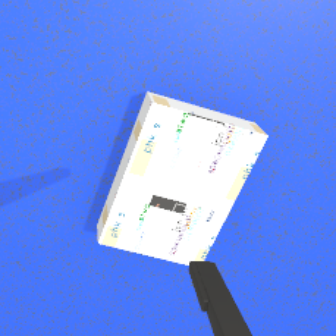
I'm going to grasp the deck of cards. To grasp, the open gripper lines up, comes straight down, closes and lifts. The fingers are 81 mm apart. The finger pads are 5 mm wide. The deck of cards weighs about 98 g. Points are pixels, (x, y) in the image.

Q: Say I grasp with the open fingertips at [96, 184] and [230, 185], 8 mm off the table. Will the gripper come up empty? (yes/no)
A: yes
